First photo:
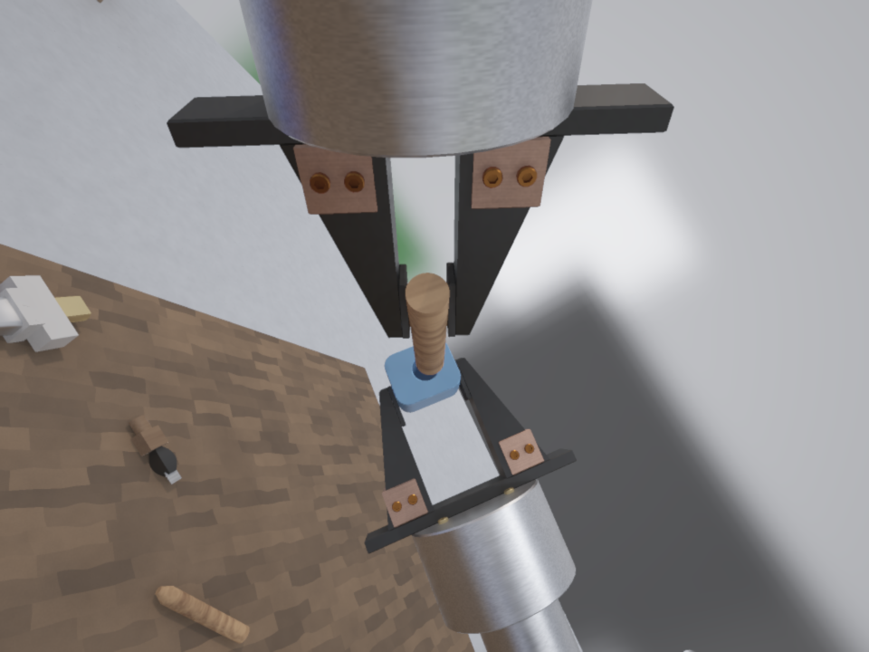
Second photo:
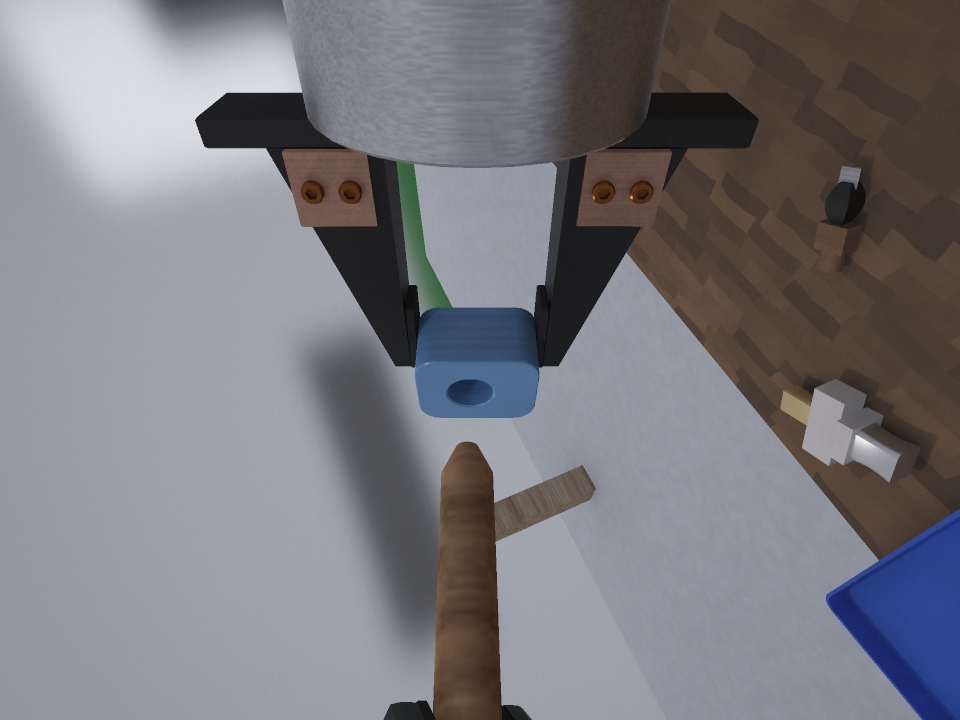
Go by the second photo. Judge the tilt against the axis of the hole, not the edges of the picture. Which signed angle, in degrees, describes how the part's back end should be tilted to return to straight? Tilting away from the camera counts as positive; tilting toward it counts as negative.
+2°
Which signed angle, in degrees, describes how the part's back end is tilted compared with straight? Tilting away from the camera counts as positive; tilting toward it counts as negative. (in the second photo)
-2°
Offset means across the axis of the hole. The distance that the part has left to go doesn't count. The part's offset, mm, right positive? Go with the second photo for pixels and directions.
-0.7 mm
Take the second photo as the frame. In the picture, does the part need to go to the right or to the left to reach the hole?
It needs to go to the right.
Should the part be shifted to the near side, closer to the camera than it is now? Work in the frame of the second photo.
No
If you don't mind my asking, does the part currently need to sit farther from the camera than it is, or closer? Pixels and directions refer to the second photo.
farther
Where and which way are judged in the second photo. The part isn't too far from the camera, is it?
No, it isn't.
